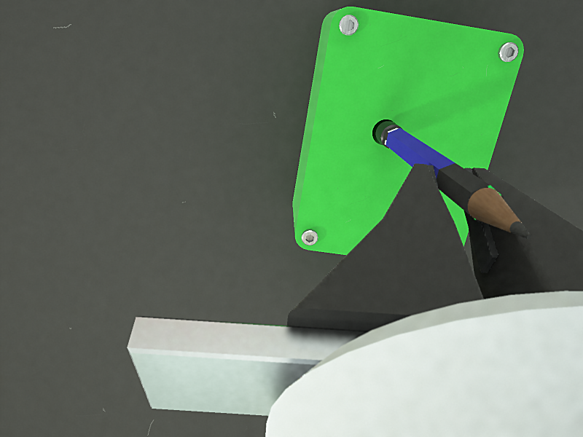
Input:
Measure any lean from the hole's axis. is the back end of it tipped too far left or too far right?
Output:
right
